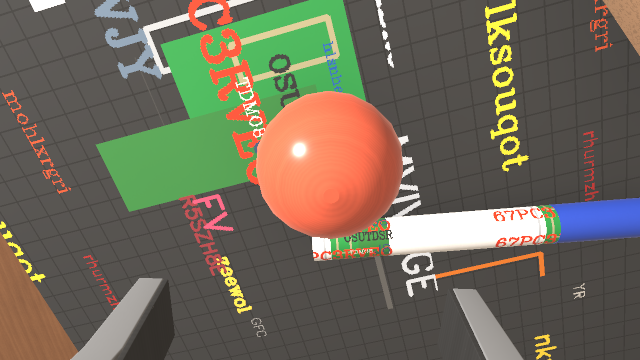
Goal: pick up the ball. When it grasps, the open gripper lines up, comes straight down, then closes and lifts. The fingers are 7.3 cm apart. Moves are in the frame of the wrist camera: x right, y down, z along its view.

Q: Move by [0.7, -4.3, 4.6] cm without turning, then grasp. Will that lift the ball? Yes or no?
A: Yes

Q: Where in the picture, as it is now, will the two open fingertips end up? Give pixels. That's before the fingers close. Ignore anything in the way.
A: [232, 157] and [424, 164]

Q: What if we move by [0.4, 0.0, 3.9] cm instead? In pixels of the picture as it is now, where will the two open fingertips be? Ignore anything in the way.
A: [220, 274] and [420, 281]

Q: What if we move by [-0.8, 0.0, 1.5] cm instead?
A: [163, 292] and [401, 300]
